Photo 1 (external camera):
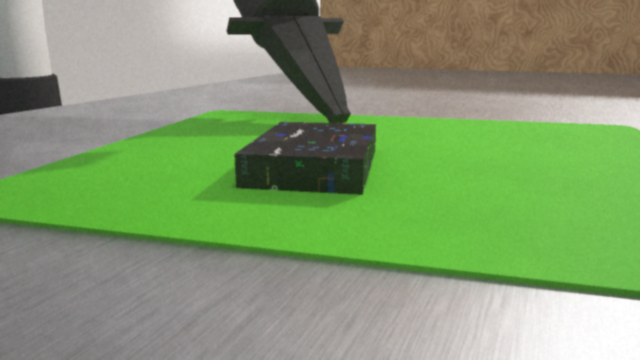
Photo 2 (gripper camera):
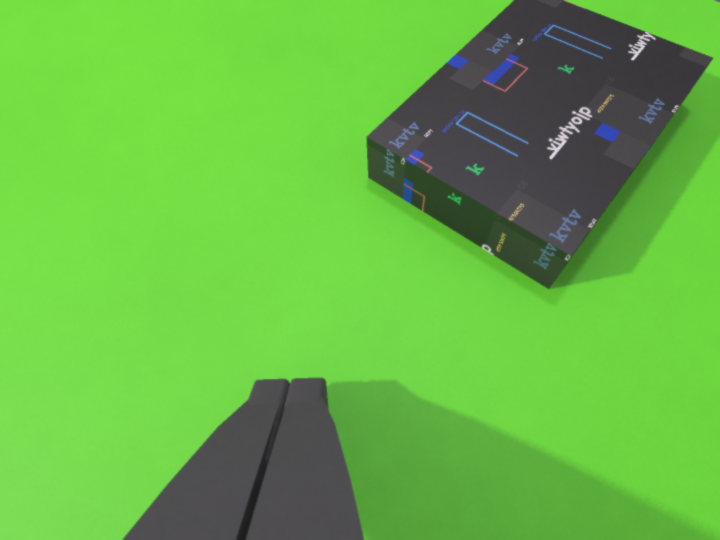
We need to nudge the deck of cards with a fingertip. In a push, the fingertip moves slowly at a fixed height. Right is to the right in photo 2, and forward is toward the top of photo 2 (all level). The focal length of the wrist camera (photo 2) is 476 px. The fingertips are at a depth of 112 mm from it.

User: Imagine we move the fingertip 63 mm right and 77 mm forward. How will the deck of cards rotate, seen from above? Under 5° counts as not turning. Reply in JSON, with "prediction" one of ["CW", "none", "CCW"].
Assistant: {"prediction": "none"}
